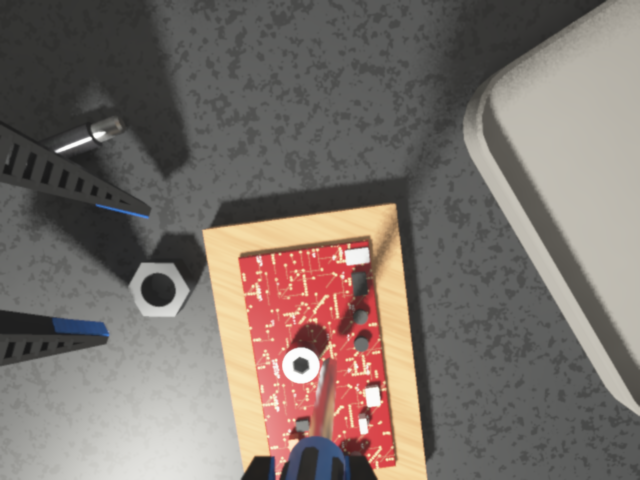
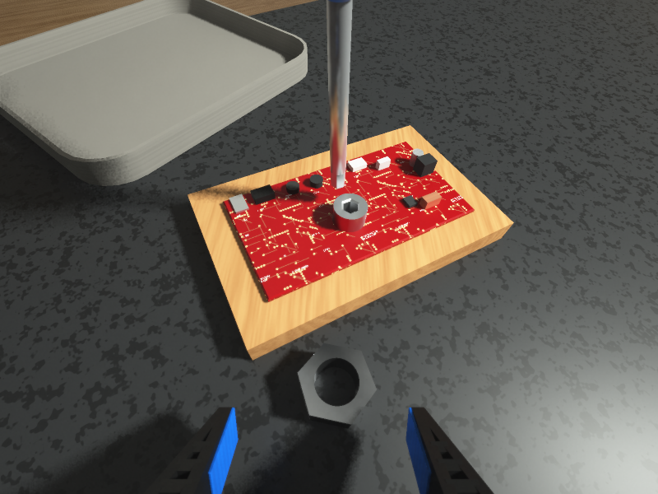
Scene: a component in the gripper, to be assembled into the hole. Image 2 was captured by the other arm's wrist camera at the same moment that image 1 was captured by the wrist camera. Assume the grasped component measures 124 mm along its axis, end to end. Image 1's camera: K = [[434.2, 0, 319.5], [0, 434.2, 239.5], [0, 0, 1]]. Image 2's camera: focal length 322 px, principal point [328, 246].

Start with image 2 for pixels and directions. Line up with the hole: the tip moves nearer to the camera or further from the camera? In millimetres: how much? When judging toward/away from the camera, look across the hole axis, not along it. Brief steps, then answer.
Image 2: tip at [337, 183], hole at [350, 205]
Image 1: tip at [330, 364], hole at [301, 365]
Let g be the gap along the axis, d the offset away from image 2's camera, and s the offset to the right in image 2
s ≈ -7.2 mm
In image 2 it looks 9.6 mm out along the axis: 0.67 g + 0.74 d + 0.03 s = 9.6
In image 1 it looks 12.9 mm across the axis (right is positive): 0.94 d - 0.35 s = 12.9
Solving: g = 2.5 mm, d = 11.0 mm
So: nearer, 11.0 mm

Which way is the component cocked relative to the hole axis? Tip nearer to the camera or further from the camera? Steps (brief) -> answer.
If it were straight, the component would be seen about 46° from end-on
It's seen about 40° from end-on
Its rear end leans 46 - 40 = 6° nearer to the camera, so its tip points further from the camera
So: further

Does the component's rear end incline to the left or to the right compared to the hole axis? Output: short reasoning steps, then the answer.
Tip at [337, 183]
50 mm back along its center line: [338, 88]
If it were straight, that would be at [347, 80]
The difference has a component of 7.2 px to the left
At about 2.86 px/mm, that's 7.2 / 2.86 = 2.5 mm
Its rear end leans asin(2.5 / 50) = 3° that way, so its tip points to the right
So: left

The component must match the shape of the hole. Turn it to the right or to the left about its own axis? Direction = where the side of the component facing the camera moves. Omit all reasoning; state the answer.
right

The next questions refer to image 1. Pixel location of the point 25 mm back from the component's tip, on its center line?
[327, 385]

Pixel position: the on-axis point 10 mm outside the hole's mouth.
[300, 375]

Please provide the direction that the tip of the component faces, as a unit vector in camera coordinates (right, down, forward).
[0.07, -0.04, 1.00]

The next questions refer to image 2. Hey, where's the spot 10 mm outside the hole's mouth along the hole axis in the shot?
[352, 190]

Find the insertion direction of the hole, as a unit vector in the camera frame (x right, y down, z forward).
[-0.04, 0.57, 0.82]

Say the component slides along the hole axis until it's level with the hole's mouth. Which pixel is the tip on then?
[337, 187]

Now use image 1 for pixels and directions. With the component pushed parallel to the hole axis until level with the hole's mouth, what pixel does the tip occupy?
[329, 362]

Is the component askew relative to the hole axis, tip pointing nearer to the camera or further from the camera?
further

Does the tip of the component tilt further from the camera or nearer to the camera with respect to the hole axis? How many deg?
further, 5°
